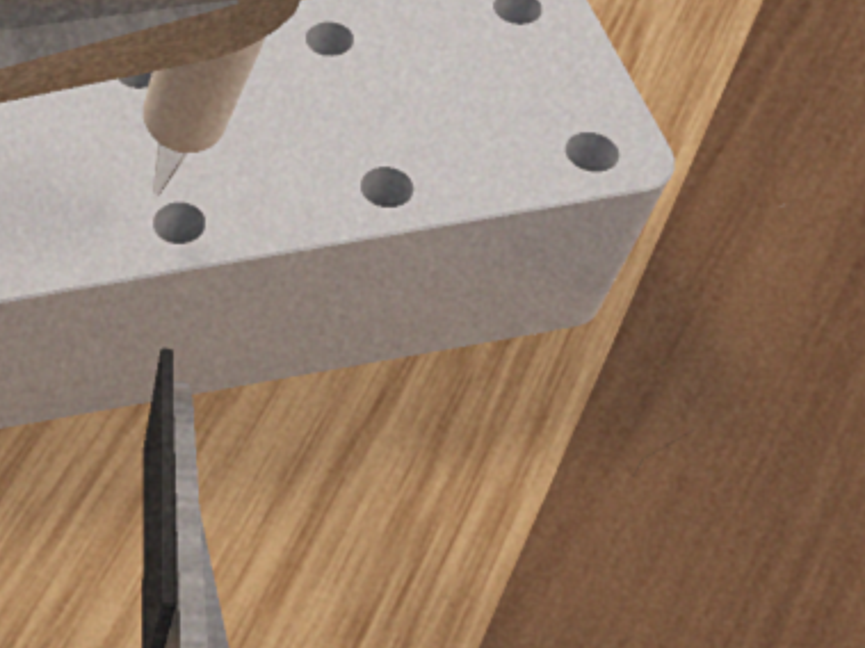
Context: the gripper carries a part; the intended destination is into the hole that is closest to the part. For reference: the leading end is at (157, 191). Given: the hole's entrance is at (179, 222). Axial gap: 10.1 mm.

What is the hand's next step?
Tilt the part's top 10° to the left and 14° further from the camera, pivoting on its leading end. Move the part 4 mm to the right and 1 mm further from the camera. Then slide it straight in.
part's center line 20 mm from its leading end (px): (177, 136)
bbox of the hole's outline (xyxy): [152, 201, 205, 244]
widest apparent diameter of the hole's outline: 53 px
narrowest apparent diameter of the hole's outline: 42 px
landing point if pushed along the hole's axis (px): (158, 227)
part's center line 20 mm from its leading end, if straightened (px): (155, 111)
